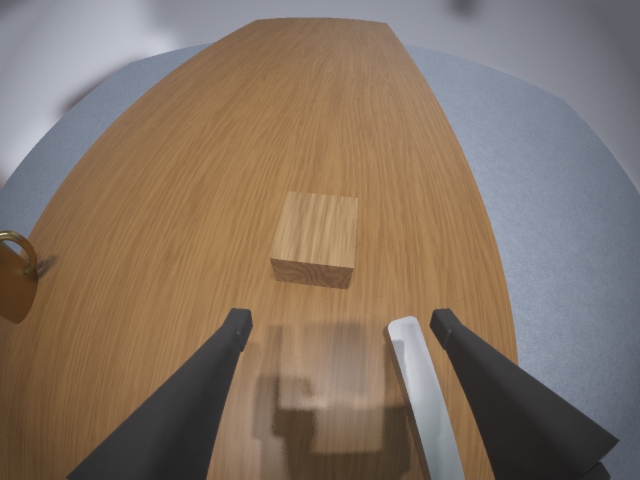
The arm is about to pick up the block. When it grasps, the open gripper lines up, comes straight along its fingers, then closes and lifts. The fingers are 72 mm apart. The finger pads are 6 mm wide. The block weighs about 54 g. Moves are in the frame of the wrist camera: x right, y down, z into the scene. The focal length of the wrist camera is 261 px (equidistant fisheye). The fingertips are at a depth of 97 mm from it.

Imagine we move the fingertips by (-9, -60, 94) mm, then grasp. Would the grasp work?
Yes.
